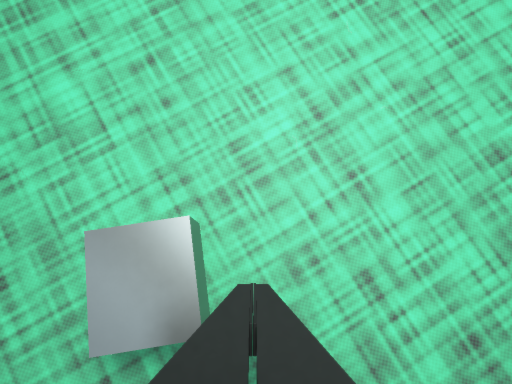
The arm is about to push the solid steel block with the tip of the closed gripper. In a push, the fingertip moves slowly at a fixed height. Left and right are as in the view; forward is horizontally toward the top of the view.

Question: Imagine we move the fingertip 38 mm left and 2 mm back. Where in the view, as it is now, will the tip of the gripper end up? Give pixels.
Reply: (159, 299)

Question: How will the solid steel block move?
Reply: It slides, and turns clockwise by about 30° (seen from above).

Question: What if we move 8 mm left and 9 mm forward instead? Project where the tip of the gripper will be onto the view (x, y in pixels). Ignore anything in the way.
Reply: (233, 272)

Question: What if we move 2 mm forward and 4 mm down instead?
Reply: (253, 290)
